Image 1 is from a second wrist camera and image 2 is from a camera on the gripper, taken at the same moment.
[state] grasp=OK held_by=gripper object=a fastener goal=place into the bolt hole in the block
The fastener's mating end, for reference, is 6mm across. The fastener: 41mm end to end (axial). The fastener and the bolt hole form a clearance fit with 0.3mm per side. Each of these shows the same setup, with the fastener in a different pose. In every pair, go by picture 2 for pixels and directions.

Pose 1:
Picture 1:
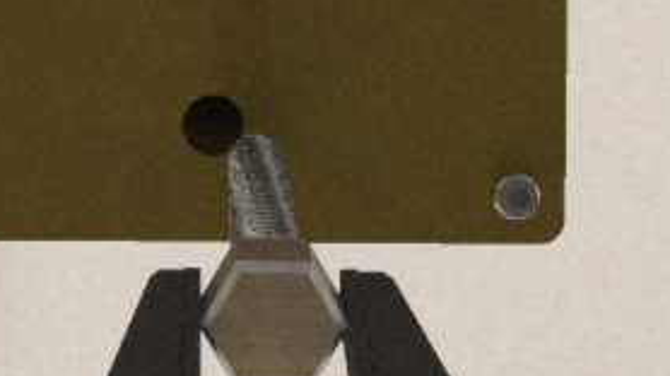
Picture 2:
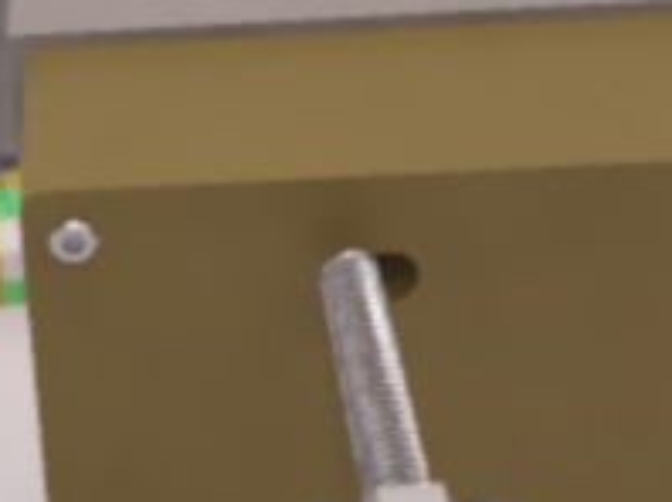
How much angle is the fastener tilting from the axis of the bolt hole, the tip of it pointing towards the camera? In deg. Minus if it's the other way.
0
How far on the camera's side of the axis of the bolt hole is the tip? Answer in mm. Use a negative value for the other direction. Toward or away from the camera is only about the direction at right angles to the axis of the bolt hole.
3.9
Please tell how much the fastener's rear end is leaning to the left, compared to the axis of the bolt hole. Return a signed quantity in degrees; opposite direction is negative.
-1
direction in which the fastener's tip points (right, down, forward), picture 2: [0.00, -0.71, 0.71]

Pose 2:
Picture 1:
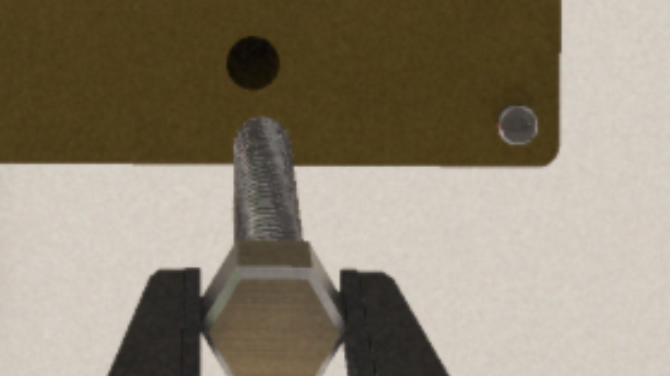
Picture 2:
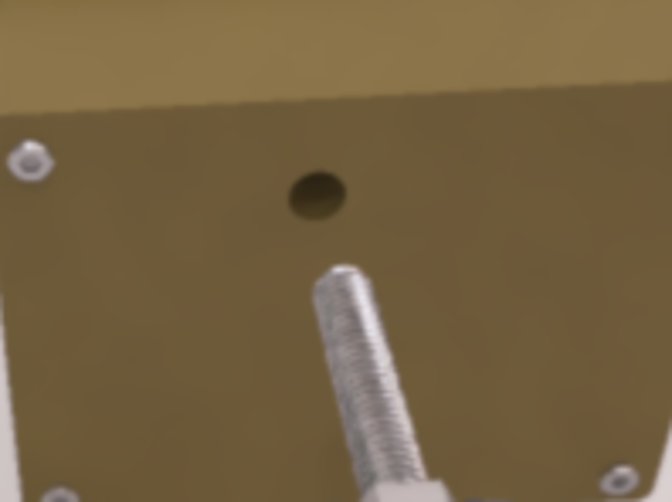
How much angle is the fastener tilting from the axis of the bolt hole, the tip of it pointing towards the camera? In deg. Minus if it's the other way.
-3
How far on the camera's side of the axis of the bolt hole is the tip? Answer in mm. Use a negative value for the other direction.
3.6
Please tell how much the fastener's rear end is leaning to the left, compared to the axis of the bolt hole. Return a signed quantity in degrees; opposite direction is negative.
-2
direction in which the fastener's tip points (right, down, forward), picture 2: [-0.01, -0.67, 0.74]

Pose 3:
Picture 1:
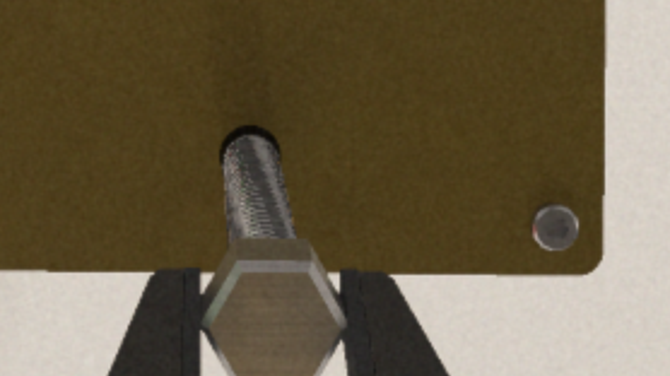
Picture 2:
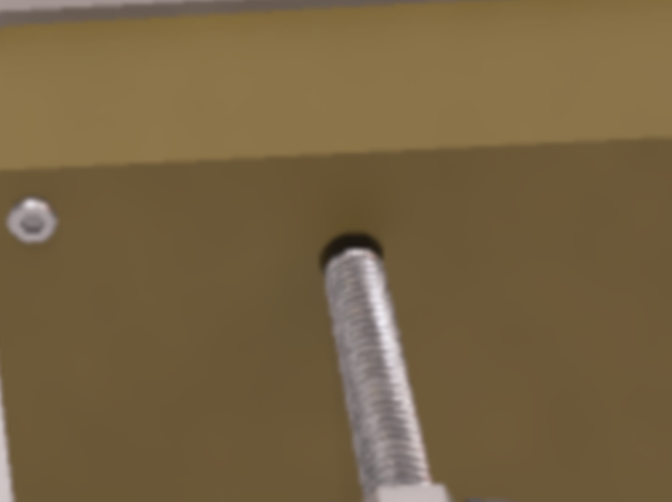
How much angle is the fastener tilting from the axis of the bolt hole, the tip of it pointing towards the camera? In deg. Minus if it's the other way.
0
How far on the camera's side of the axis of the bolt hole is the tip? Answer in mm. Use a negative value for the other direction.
0.0
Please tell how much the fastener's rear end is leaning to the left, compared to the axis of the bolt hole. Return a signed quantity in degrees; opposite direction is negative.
0
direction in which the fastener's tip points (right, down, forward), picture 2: [0.01, -0.71, 0.70]
